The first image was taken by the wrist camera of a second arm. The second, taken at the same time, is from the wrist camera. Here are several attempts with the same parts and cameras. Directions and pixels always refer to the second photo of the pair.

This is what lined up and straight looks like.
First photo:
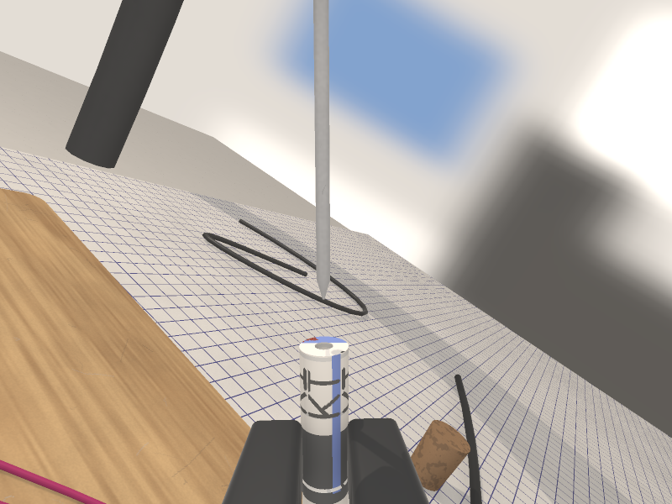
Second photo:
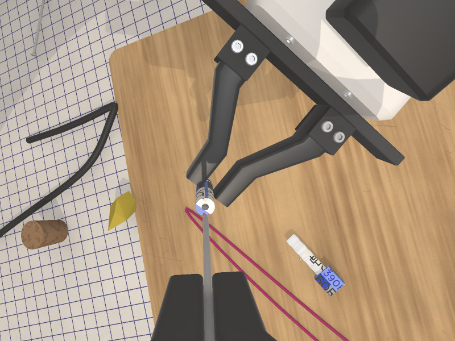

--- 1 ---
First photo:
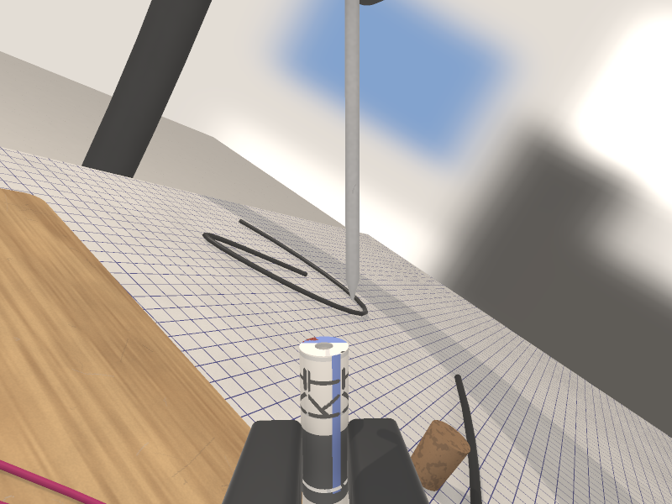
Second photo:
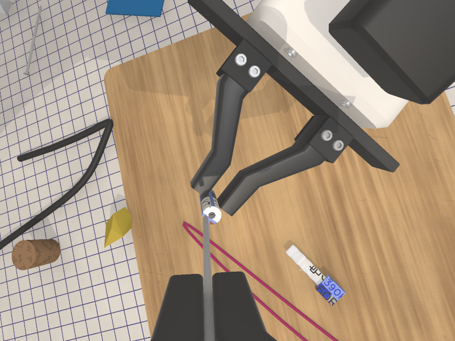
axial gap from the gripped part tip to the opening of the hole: 8.6 mm

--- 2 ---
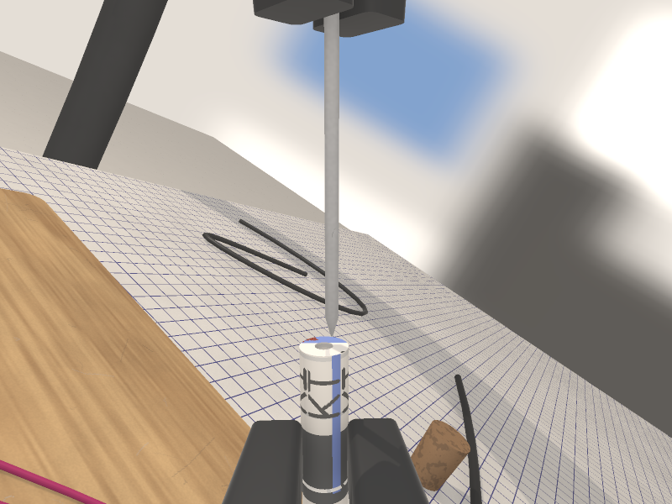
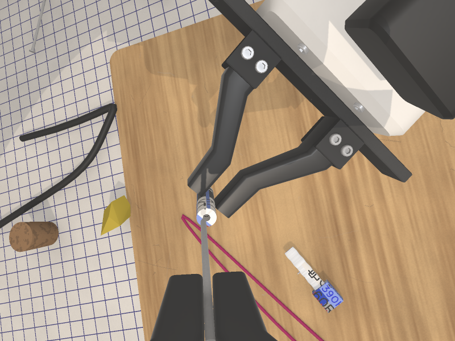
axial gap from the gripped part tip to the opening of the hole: 1.5 mm
